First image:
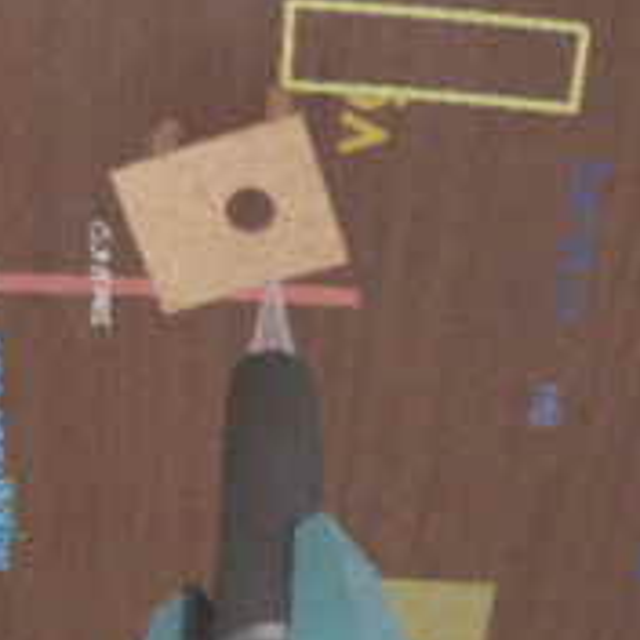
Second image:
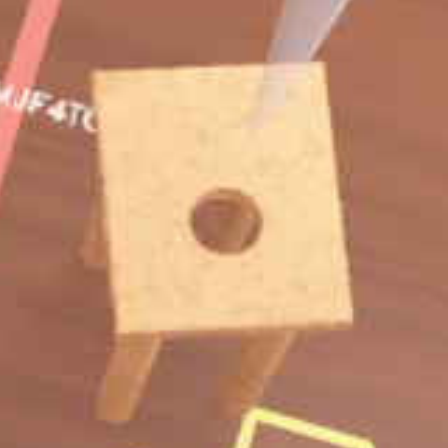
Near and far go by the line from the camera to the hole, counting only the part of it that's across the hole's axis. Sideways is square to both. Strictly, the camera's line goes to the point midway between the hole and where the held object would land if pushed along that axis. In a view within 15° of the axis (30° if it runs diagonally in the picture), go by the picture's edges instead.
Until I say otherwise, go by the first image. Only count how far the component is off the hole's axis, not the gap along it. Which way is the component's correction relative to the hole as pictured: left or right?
Left
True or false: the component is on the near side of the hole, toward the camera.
False
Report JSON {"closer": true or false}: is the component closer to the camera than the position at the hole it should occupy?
{"closer": false}
